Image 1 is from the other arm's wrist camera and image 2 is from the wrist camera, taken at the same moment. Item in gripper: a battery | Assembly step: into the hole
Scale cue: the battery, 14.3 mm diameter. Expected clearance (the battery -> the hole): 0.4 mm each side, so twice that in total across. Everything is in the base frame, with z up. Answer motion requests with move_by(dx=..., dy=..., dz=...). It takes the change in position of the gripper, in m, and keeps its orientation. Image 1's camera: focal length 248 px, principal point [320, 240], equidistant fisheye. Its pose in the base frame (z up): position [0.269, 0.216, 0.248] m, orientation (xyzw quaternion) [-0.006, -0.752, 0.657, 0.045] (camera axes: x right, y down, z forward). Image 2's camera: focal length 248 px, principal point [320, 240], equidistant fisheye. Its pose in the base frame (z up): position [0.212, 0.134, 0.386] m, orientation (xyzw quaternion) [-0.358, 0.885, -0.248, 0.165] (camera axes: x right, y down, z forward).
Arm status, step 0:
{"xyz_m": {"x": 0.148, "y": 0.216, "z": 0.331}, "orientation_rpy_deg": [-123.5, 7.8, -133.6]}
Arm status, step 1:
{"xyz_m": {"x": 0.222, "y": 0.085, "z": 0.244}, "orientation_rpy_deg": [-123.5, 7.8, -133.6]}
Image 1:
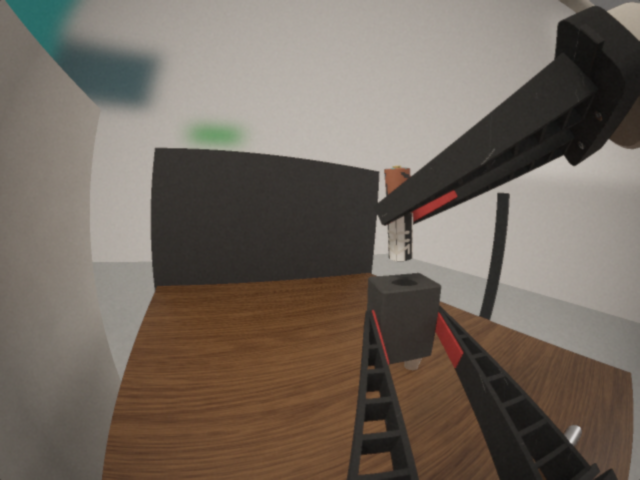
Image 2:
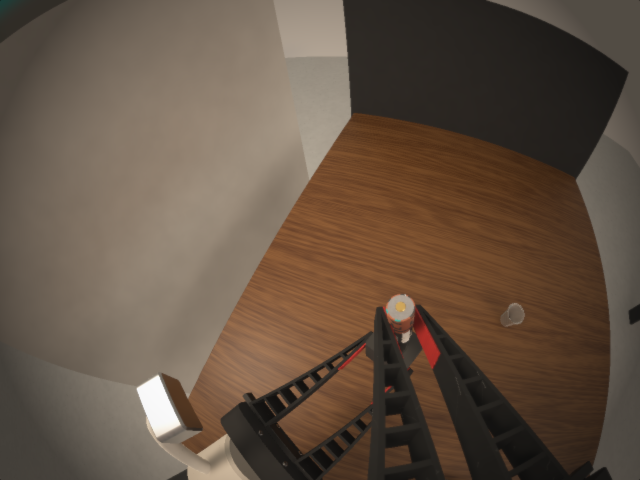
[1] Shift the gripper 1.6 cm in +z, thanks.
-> move_by(dx=0.000, dy=0.000, dz=0.016)
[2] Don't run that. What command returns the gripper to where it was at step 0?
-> move_by(dx=-0.074, dy=0.131, dz=0.087)
